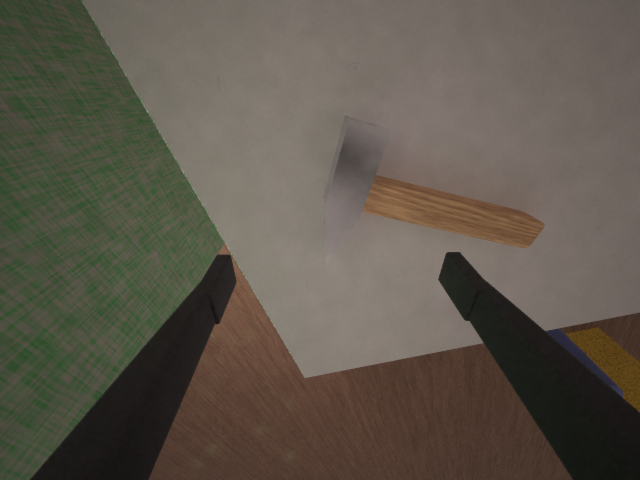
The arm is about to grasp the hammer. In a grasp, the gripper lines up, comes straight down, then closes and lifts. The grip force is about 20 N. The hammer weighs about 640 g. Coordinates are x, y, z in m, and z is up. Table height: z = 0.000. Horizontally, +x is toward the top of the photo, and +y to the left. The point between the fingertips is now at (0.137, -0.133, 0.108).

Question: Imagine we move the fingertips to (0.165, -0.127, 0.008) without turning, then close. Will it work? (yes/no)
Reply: yes

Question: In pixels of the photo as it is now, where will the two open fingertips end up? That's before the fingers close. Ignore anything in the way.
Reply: (256, 163) and (387, 162)

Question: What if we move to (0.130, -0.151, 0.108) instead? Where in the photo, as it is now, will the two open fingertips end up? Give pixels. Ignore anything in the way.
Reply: (273, 280) and (474, 277)

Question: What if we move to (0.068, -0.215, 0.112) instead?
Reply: (383, 360) and (547, 358)

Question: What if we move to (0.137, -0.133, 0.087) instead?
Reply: (244, 246) and (425, 244)

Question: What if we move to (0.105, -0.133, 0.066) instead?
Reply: (258, 270) and (405, 268)
